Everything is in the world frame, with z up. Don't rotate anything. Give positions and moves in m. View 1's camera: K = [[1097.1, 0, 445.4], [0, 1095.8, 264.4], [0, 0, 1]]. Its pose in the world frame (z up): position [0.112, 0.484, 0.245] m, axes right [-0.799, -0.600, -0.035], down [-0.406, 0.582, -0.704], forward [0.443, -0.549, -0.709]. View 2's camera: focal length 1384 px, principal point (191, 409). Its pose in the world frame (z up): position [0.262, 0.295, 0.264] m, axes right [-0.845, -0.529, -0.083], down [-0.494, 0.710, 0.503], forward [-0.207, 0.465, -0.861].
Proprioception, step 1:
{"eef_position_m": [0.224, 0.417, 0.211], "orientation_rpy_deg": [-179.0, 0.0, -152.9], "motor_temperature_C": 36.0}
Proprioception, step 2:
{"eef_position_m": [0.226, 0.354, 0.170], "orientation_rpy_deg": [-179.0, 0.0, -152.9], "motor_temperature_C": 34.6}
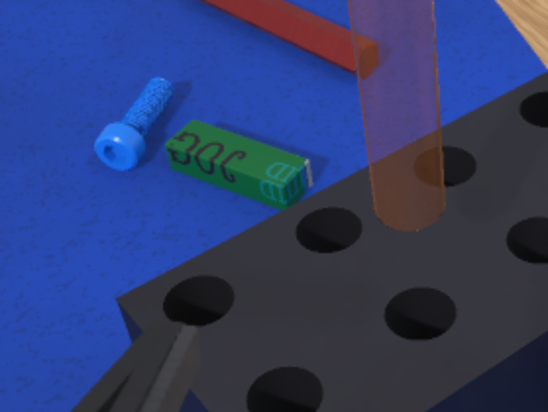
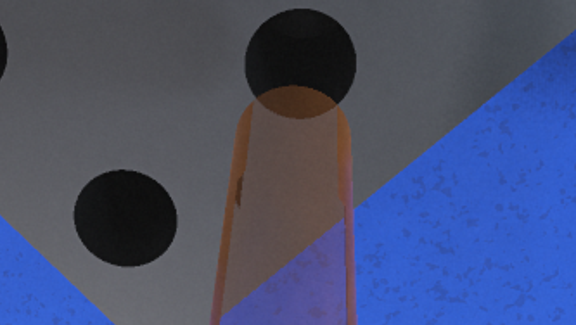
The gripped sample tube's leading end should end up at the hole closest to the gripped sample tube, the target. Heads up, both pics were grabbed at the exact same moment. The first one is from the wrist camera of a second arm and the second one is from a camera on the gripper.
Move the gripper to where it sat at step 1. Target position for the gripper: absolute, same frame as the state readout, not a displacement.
[0.224, 0.417, 0.211]
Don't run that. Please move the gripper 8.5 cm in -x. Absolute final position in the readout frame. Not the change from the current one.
[0.141, 0.354, 0.170]
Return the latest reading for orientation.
[-179.0, 0.0, -152.9]
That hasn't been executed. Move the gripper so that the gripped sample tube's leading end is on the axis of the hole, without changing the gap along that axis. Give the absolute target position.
[0.226, 0.354, 0.170]
